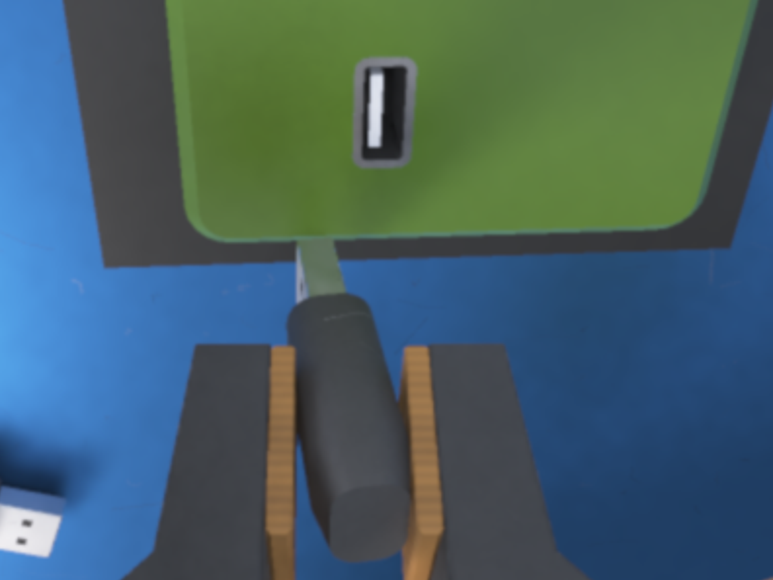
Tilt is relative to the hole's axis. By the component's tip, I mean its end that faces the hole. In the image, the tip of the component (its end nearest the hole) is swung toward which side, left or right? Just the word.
left
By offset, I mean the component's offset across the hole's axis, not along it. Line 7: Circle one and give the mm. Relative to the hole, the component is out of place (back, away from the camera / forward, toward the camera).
Back, away from the camera, 18 mm
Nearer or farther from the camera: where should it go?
nearer
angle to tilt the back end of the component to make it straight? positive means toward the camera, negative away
+2°
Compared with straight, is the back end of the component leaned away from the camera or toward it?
Away from the camera
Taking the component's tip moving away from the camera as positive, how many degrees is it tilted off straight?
-2°
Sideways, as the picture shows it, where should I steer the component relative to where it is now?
Further right
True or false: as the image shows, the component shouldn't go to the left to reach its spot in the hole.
True
